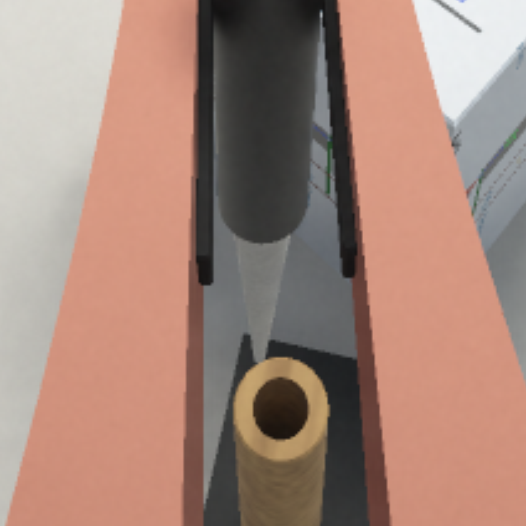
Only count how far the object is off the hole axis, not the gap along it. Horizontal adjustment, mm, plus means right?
3.2 mm

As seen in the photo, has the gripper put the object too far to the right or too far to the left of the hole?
It has put it too far to the left.

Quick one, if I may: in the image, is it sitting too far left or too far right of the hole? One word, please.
left

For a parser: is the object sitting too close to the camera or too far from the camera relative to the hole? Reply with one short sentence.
It is too far from the camera.

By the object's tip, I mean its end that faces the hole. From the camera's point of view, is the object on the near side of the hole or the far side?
The far side.
